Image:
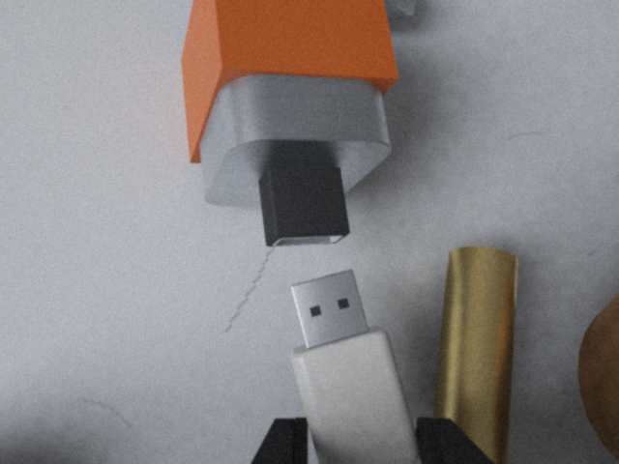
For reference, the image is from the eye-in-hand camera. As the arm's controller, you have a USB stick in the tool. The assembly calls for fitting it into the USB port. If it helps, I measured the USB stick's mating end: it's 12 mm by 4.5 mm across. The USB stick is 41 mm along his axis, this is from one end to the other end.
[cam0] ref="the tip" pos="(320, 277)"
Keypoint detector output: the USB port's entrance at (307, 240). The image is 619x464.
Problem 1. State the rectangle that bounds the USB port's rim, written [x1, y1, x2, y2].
[274, 236, 341, 245]
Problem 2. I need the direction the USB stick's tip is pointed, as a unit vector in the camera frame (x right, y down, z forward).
[-0.26, -0.96, 0.05]
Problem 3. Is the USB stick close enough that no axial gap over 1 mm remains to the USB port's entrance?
No
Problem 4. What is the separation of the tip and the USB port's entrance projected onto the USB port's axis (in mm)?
8.1 mm
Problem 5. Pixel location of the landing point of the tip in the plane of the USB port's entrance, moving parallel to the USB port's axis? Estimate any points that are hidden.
(314, 235)
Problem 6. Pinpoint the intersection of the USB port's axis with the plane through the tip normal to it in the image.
(313, 281)
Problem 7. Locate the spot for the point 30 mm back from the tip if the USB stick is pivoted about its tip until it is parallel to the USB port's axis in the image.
(343, 445)
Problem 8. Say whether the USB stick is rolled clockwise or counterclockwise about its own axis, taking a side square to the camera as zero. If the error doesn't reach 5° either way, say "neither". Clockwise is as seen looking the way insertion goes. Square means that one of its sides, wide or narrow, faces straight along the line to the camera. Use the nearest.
neither
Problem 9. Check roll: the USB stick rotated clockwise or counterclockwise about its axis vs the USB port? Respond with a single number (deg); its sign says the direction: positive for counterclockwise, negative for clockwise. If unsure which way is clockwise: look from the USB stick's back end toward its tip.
18
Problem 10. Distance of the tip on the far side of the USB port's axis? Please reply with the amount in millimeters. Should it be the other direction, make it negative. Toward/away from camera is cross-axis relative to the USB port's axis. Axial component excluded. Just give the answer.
-3.7
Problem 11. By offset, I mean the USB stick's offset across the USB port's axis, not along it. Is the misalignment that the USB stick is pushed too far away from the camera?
No
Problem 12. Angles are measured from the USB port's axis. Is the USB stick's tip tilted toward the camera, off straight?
Yes.
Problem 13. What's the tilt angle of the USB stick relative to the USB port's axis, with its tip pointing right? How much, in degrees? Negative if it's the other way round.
-7
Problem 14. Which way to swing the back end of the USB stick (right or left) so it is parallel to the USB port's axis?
Left
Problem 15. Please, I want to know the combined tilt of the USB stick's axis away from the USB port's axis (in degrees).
13°
